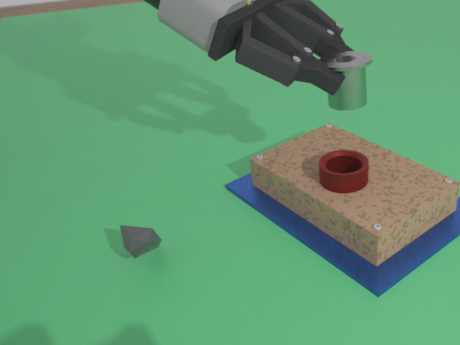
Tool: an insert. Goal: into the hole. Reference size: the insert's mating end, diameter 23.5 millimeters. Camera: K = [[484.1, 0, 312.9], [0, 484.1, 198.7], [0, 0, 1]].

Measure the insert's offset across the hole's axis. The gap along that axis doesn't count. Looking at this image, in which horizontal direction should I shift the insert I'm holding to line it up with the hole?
To the left.

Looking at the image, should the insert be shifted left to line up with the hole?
Yes

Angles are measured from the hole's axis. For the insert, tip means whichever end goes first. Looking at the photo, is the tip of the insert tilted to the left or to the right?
To the right.

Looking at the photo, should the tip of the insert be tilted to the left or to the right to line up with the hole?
To the left.
